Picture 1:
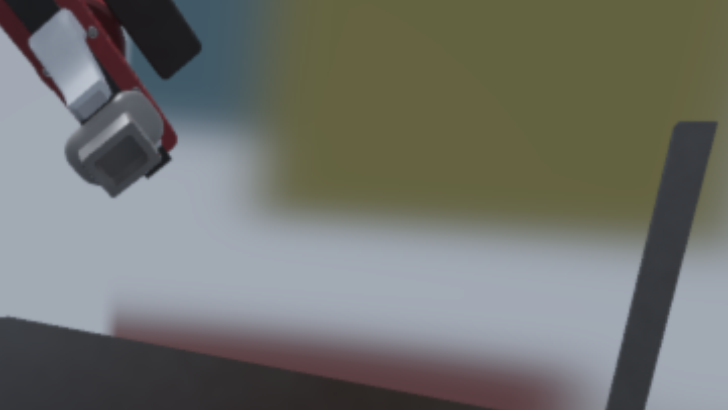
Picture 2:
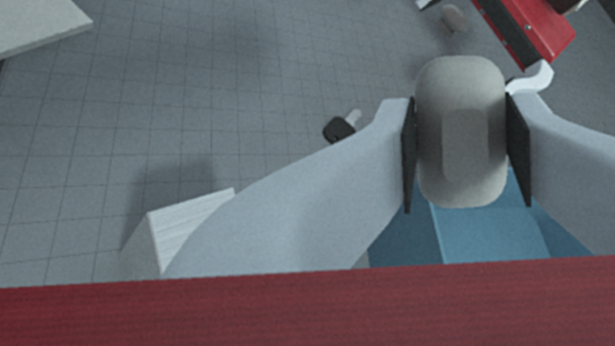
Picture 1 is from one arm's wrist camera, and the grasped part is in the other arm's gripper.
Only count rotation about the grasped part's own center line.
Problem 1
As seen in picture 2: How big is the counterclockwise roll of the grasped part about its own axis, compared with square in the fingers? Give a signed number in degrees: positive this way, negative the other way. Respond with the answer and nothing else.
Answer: -1

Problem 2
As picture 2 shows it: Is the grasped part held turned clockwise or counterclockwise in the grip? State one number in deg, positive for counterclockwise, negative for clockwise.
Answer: -1

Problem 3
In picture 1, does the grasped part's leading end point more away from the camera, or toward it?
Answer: Toward
